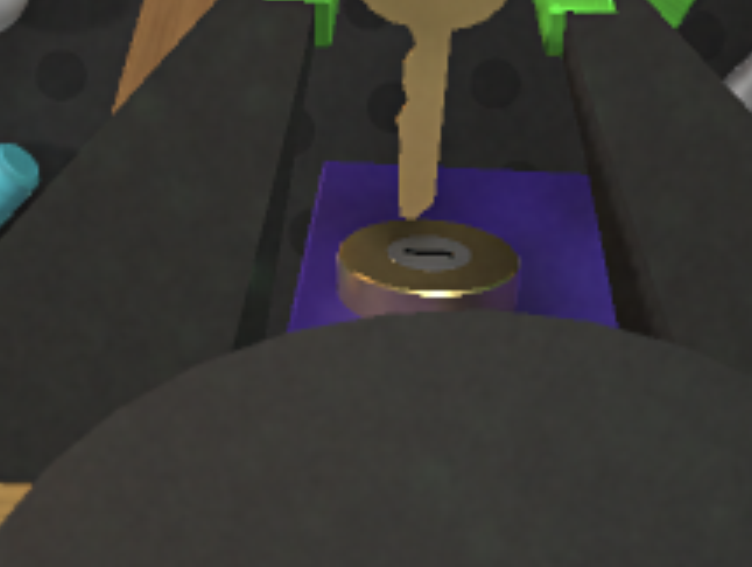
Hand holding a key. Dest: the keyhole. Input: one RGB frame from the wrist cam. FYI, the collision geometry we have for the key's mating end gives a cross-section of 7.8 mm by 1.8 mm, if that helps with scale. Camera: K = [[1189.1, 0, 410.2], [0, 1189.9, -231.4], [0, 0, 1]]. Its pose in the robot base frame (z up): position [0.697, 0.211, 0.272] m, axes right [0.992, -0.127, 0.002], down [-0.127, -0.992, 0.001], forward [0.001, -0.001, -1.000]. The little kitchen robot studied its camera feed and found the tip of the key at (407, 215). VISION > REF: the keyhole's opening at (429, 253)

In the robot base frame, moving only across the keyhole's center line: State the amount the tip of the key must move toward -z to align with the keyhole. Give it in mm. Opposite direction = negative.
3.2

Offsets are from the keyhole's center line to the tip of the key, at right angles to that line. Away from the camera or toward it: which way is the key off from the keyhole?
toward

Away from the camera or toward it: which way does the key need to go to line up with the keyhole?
away

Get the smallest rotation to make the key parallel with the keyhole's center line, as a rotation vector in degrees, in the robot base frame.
[-3, 0, 3]

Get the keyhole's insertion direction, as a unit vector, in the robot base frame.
[-0.18, -0.98, 0.00]

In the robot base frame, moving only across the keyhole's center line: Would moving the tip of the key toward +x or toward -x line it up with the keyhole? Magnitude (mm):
+x, 3.8 mm

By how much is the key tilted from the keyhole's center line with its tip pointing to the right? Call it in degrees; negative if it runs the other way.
-3

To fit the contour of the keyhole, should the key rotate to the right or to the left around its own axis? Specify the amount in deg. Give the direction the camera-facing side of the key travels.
Can't tell exactly from this view: probably between 29 deg left and 5 deg right. I'd look again from closer, or from another side.

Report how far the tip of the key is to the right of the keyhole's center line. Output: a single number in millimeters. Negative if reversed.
-3.7

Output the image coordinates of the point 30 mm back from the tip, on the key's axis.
(425, 32)

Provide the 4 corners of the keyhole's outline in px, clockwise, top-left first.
(404, 249), (453, 251), (454, 256), (404, 254)

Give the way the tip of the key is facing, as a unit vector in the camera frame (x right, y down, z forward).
[-0.10, 0.99, 0.05]

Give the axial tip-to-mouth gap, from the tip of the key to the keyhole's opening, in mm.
7.1 mm

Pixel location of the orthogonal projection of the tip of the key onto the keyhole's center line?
(431, 209)

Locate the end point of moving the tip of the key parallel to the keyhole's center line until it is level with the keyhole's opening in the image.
(405, 260)
